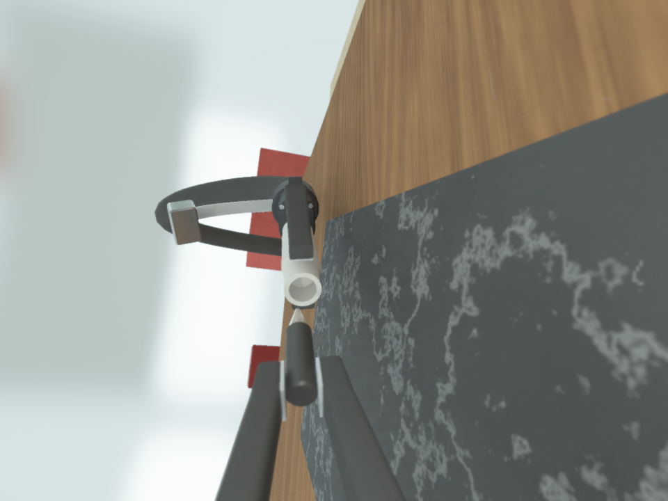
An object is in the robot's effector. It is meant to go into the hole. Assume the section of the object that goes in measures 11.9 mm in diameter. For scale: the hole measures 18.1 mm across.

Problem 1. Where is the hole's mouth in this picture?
(302,289)

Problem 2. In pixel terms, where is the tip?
(297,309)

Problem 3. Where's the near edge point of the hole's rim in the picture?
(301,277)

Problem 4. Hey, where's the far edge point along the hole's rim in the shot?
(303,301)

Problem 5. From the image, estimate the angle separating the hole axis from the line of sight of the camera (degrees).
28.4°

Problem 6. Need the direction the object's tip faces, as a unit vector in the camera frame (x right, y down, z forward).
[-0.12, -0.38, 0.92]

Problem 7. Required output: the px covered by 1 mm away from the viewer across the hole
1.4

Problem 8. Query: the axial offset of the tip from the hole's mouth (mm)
28 mm

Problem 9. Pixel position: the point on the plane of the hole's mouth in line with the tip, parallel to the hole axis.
(296,286)

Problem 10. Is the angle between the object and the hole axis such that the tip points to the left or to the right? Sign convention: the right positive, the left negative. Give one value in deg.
0.2

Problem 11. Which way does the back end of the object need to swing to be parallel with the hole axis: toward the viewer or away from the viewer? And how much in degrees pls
Toward, 0.6°

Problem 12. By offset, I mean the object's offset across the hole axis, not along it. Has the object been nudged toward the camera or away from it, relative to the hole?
Toward it
